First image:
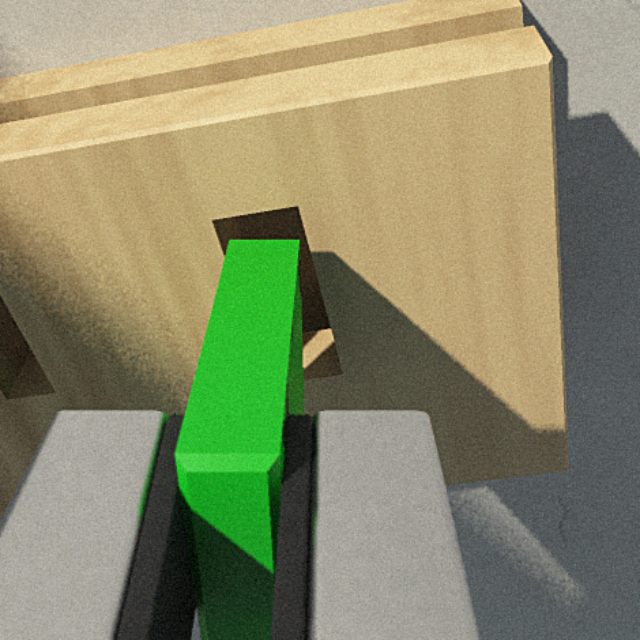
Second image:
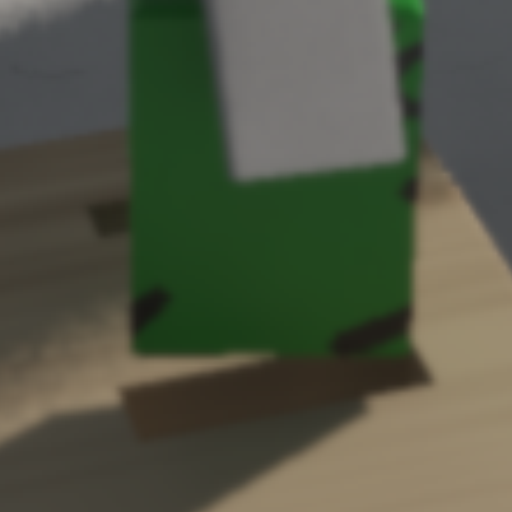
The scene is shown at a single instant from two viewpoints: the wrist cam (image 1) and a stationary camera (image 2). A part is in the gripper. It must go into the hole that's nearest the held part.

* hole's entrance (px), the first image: [282, 303]
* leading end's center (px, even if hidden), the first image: [270, 325]
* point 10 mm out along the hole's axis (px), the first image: [275, 374]
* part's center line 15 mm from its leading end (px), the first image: [255, 435]
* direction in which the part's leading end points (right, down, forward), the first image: [0.00, -0.48, 0.88]
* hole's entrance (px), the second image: [276, 385]
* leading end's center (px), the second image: [270, 340]
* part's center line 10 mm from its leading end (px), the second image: [272, 218]
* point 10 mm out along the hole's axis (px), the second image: [264, 266]
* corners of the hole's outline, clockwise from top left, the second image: [116, 387], [407, 331], [437, 384], [139, 443]
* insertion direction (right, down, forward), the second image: [0.02, 0.86, 0.51]
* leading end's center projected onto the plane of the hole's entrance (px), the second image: [274, 379]
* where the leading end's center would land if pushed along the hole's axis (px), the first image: [272, 303]

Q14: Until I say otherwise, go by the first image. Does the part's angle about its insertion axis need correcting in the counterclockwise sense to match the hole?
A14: Yes.

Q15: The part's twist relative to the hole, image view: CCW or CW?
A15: CW

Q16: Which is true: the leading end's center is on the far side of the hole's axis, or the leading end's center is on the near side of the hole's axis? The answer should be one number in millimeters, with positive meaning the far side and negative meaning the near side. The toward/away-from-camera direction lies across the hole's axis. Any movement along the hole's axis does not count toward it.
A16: 0

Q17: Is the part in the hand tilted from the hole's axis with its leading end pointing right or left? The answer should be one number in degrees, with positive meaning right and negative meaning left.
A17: 1

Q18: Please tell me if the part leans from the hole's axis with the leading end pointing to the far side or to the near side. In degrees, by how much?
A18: 6 degrees to the far side

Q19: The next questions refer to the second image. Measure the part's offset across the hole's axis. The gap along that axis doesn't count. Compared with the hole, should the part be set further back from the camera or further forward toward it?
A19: Further forward

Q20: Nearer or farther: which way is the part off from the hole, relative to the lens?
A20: Farther
